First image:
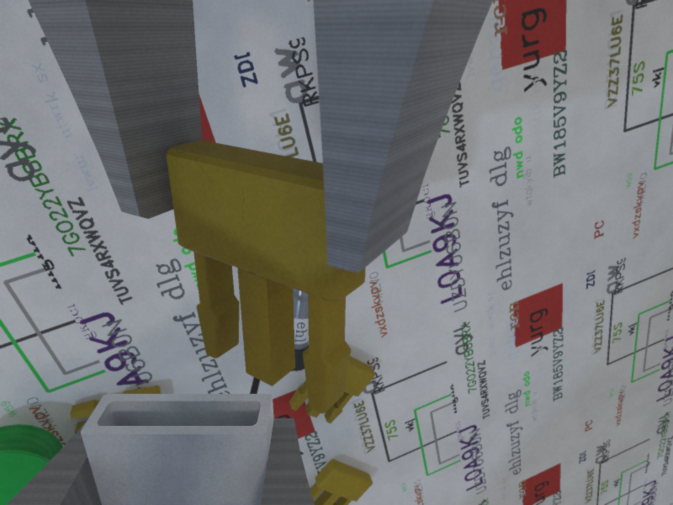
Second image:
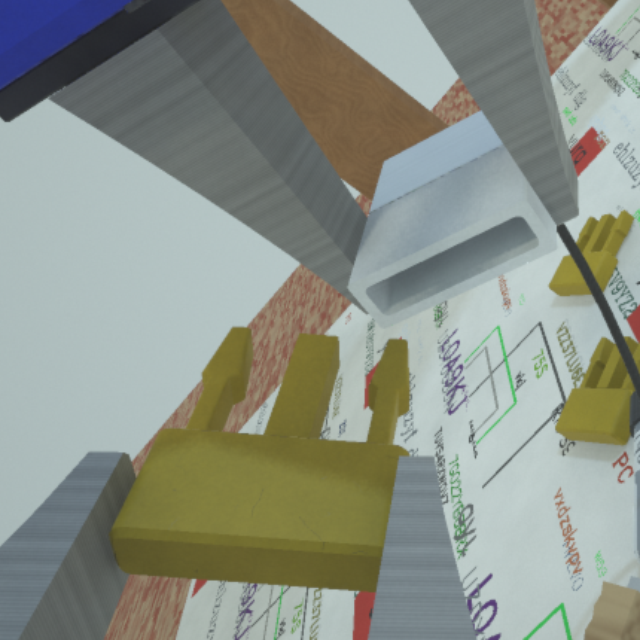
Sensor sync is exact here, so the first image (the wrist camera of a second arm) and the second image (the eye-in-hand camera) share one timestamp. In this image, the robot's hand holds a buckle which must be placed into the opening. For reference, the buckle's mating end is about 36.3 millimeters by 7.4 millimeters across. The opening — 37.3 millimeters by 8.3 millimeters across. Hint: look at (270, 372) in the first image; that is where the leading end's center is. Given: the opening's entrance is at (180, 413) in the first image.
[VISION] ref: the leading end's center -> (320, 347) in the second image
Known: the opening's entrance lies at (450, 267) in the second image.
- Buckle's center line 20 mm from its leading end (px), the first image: (266, 289)
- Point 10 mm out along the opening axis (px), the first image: (175, 379)
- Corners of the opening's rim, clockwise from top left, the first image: (109, 400), (261, 400), (256, 425), (94, 425)
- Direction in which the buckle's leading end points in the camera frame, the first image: [-0.01, 0.91, 0.42]
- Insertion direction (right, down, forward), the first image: [0.00, 0.91, 0.42]
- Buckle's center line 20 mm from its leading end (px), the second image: (294, 428)
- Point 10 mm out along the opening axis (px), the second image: (446, 299)
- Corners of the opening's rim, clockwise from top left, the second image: (362, 289), (521, 213), (542, 244), (385, 317)
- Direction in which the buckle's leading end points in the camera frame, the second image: [0.03, -0.53, 0.85]
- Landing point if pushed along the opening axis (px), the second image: (337, 290)
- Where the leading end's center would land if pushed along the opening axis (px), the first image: (275, 433)
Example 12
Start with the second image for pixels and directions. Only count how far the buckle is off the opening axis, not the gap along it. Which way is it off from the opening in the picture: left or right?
Left
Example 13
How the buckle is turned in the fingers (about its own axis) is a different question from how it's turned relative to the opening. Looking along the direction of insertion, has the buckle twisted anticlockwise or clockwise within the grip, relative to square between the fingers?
clockwise
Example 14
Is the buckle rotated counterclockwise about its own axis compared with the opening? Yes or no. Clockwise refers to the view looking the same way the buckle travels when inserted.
No
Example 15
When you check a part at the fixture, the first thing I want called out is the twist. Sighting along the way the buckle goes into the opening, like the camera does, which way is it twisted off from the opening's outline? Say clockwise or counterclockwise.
clockwise
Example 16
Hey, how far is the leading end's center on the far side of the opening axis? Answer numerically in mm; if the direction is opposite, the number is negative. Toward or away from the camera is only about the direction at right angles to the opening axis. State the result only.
12
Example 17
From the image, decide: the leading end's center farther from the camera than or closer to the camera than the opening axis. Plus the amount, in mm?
12 mm farther
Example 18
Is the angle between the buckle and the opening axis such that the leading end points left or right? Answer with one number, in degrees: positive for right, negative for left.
1
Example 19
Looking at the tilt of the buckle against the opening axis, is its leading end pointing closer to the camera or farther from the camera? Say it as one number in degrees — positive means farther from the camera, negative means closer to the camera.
0
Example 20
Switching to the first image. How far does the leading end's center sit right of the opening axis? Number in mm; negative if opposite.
20
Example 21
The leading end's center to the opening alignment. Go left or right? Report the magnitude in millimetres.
20 mm left
